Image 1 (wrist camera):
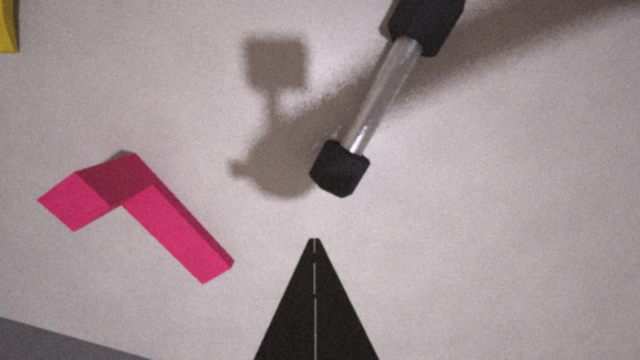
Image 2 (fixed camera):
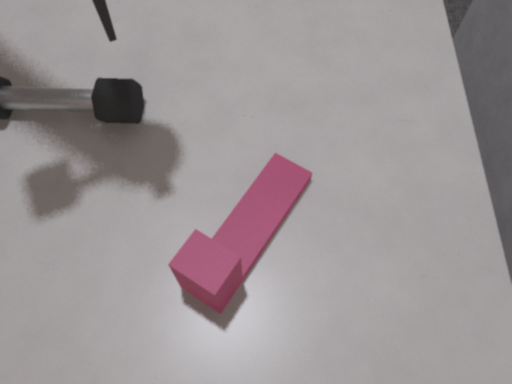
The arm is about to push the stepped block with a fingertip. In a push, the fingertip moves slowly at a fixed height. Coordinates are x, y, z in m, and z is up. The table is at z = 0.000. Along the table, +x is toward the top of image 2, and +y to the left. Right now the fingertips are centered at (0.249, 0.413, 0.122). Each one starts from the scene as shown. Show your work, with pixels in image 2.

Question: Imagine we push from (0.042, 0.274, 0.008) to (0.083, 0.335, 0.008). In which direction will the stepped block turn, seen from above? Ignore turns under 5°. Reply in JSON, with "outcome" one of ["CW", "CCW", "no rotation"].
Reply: Center of mass: (232, 245)
Path: (278, 321) to (208, 274)
Looking along the push, its line passes 0.030 m left of the center of mass.
Pushing on the left turns it clockwise.
Answer: {"outcome": "CW"}

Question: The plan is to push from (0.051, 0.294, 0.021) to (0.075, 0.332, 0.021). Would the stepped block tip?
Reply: Center of mass: (232, 245)
Path: (255, 306) to (211, 278)
The push is 0.021 m up, and the edge of the base is 0.024 m past the center of mass.
Tipping takes table friction over about 1.1, and most tables have less.
Answer: No

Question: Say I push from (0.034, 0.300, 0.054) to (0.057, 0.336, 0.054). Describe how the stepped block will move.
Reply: Center of mass: (232, 245)
Path: (247, 319) to (200, 288)
Looking along the push, its line passes 0.052 m left of the center of mass.
Pushing on the left turns it clockwise.
Answer: It slides, and turns clockwise by about 10° (seen from above).

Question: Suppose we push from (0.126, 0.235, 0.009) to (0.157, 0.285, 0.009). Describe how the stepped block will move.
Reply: Center of mass: (232, 245)
Path: (318, 229) to (265, 198)
Looking along the push, its line passes 0.060 m right of the center of mass.
Pushing on the right turns it counterclockwise.
Answer: It slides, and turns counterclockwise by about 20° (seen from above).

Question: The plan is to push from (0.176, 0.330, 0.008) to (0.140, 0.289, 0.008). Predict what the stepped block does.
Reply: Center of mass: (232, 245)
Path: (218, 181) to (260, 215)
Looking along the push, its line passes 0.043 m left of the center of mass.
Pushing on the left turns it clockwise.
Answer: It slides, and turns clockwise by about 20° (seen from above).

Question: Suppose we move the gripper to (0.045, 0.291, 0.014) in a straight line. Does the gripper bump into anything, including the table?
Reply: Path of the gripper's tip: (112, 39) to (258, 316)
Height above the table: 0.122 m to 0.014 m
After 0.191 m, a finger hits the stepped block at (217, 242).
Answer: Yes
